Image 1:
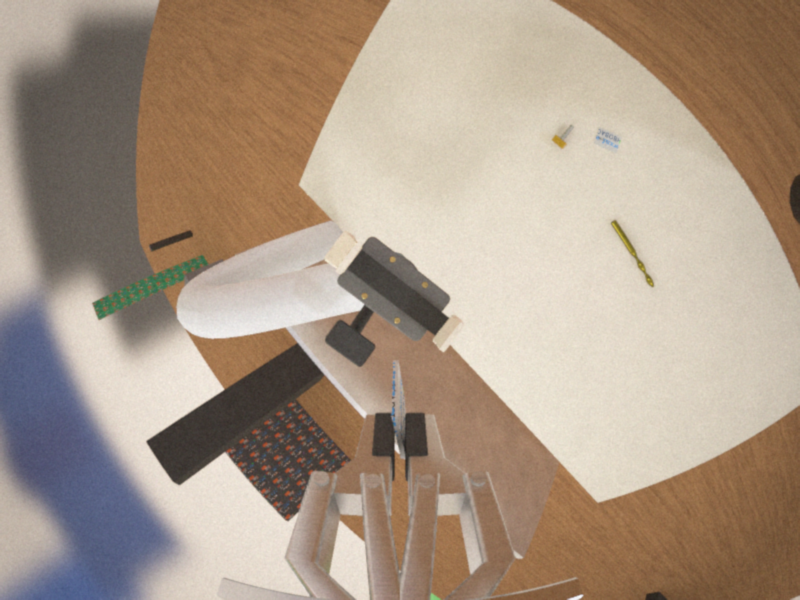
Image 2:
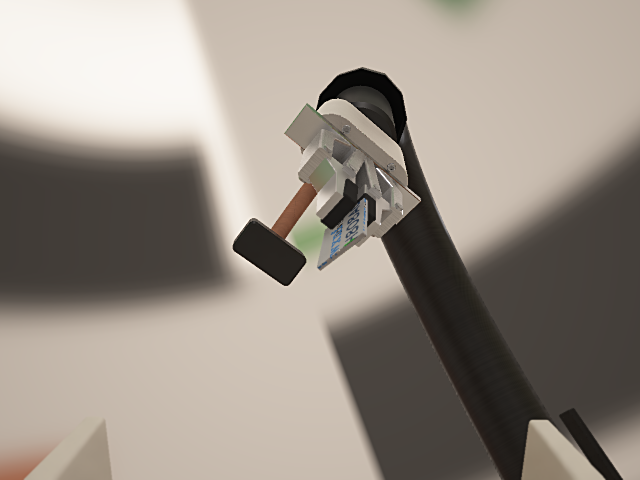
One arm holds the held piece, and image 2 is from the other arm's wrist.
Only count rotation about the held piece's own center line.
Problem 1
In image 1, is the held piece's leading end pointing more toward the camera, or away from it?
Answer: away
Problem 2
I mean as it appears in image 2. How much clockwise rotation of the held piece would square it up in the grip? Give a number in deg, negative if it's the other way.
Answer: -7
